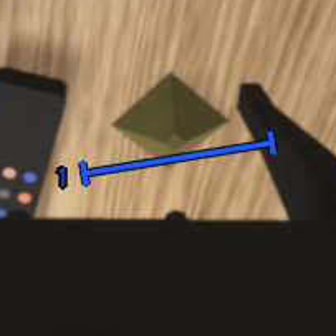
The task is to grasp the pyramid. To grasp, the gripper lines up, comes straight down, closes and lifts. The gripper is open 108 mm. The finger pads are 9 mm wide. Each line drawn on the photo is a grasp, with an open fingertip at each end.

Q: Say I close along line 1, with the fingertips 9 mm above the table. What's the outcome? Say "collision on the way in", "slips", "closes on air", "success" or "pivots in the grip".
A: slips
